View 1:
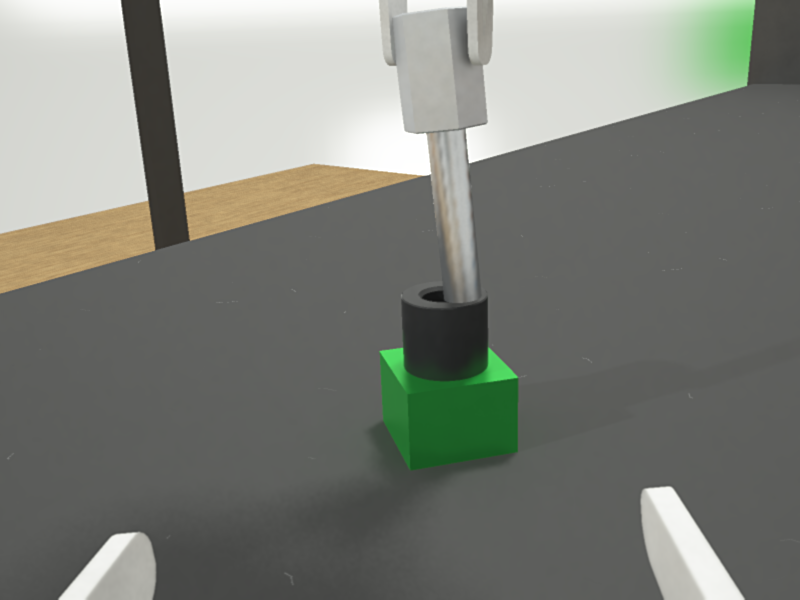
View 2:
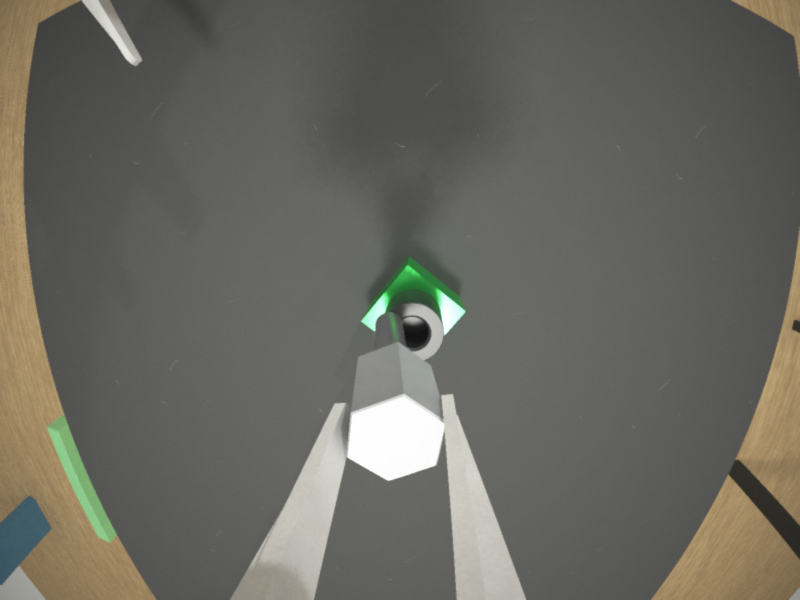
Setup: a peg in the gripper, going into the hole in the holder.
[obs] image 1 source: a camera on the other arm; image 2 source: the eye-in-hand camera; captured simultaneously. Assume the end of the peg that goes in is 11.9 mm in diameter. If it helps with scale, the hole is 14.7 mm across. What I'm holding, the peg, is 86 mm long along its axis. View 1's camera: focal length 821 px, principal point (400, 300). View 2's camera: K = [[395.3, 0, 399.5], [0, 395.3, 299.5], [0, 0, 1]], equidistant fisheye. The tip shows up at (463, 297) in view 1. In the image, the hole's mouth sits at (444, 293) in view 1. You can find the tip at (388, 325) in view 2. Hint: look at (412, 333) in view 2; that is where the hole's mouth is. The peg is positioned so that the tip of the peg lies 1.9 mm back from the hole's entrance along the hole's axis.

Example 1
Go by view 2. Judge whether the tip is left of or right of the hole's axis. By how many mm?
Left, 10.6 mm
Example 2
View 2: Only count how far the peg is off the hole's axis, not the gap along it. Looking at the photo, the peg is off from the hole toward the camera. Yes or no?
Yes
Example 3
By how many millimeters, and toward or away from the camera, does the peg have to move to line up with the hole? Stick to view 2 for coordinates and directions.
3.0 mm away from the camera.
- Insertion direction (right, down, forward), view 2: [0.05, -0.27, 0.96]
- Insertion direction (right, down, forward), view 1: [0.04, 0.94, 0.32]
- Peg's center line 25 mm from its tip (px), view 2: (390, 346)
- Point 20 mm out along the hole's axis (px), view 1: (443, 234)
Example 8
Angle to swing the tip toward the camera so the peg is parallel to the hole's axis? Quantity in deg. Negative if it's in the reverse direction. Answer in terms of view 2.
1.3
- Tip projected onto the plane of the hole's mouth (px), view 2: (389, 323)
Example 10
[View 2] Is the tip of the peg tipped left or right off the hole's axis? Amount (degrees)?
Left, 5.3°
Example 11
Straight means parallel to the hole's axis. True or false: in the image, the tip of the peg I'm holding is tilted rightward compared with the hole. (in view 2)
False
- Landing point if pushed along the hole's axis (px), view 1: (463, 302)
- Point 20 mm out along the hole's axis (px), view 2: (410, 351)
